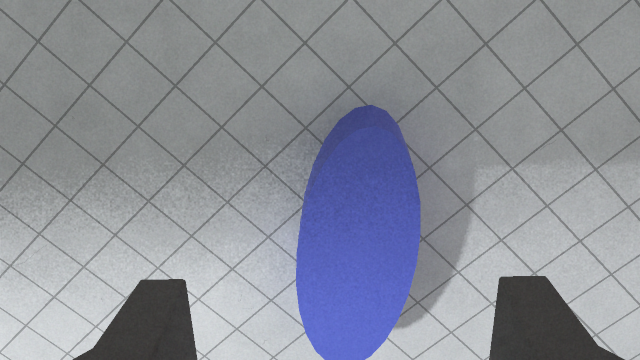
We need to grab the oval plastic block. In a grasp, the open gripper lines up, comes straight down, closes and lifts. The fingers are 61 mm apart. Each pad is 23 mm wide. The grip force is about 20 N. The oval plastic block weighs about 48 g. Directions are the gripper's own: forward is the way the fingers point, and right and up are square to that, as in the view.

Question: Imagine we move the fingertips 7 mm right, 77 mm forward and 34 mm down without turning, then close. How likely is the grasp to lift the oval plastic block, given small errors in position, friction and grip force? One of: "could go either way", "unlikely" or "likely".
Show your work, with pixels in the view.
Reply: Open fingertips: [272, 261] and [448, 259]
Their height above the table: 4 mm
Way in: clear.
The fingers overlap it by 16 mm from their tips.
Width at the pads: 38 mm
Once gripped, the pads press on it head-on.
Weight: about 48 g
Center of mass: [355, 242], 11 mm horizontally from the middle of where it's gripped
The pads can hold that.
Answer: likely
